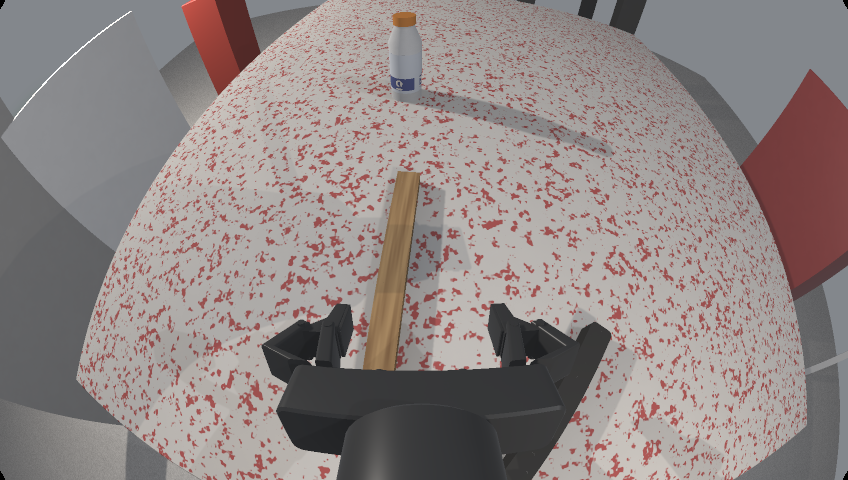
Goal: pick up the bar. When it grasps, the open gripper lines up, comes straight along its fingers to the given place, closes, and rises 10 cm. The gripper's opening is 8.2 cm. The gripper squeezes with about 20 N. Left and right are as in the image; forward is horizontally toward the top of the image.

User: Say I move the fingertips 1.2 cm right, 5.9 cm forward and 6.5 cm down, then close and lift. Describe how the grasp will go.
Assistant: A finger hits the bar on the way in.
